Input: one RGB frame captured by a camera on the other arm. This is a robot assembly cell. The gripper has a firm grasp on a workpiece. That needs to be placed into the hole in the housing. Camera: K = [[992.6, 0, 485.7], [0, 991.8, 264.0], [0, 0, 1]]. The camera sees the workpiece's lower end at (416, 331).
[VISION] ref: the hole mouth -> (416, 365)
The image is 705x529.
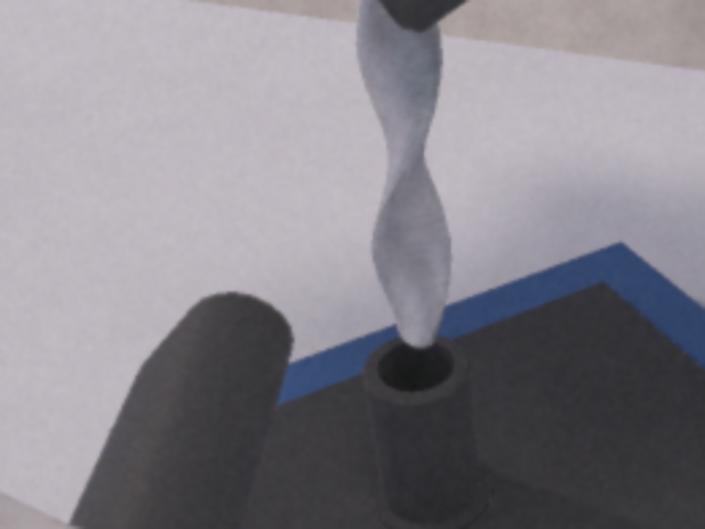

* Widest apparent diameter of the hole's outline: 78 px
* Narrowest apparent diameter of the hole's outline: 50 px
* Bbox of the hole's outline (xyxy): [377, 340, 454, 391]
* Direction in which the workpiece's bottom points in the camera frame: [0.03, 0.93, 0.36]
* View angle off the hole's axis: 50 degrees
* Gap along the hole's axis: 7.1 mm
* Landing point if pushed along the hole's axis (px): (421, 369)
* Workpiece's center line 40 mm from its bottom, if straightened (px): (384, 69)

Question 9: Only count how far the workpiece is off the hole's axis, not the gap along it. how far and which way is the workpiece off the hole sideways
0.7 mm right

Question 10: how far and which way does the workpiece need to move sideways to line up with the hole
0.7 mm left

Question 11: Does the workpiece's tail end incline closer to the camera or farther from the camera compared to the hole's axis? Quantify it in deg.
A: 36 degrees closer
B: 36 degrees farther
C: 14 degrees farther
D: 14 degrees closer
C

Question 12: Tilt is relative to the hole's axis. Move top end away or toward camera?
toward

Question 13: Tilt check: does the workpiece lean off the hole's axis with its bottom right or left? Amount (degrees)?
Left, 3 degrees
